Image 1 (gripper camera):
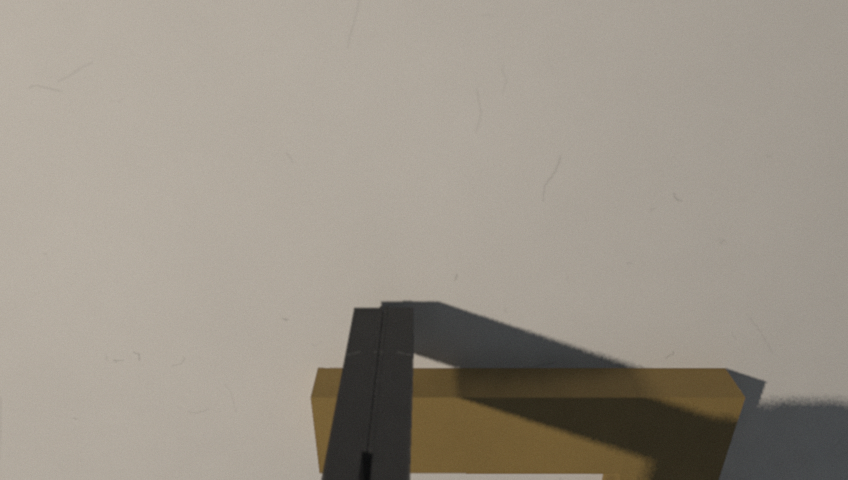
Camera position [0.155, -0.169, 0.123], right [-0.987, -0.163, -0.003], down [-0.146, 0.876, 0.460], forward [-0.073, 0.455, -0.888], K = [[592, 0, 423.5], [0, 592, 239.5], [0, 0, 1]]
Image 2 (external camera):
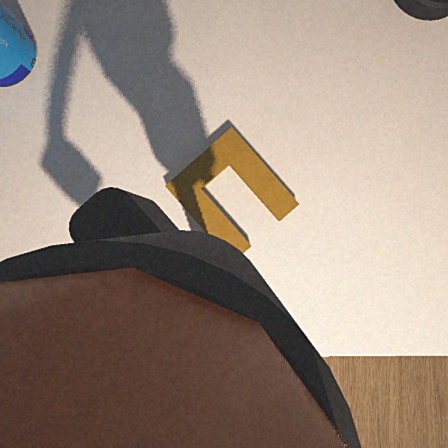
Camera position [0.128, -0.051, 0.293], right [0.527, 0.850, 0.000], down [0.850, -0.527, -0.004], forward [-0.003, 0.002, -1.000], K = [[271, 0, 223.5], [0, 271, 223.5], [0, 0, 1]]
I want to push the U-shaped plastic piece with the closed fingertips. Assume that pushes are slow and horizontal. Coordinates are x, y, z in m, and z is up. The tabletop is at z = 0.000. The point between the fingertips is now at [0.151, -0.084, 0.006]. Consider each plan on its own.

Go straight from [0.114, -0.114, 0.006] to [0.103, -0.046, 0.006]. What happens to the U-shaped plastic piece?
It slides along with almost no turn.

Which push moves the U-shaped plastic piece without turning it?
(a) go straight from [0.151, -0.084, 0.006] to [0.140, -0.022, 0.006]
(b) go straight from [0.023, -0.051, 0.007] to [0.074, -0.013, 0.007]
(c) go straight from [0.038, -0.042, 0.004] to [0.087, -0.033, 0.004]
(c)

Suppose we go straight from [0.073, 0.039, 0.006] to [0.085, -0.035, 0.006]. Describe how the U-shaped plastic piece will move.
It slides, and turns counterclockwise by about 10° (seen from above).

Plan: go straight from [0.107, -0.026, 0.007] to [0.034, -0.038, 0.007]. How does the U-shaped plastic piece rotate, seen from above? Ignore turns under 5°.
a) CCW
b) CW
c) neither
c

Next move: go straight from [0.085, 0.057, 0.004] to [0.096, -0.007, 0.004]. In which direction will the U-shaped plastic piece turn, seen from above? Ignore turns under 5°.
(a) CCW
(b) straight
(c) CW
b

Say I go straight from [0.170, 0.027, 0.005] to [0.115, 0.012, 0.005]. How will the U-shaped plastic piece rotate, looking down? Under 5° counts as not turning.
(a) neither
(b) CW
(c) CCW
c
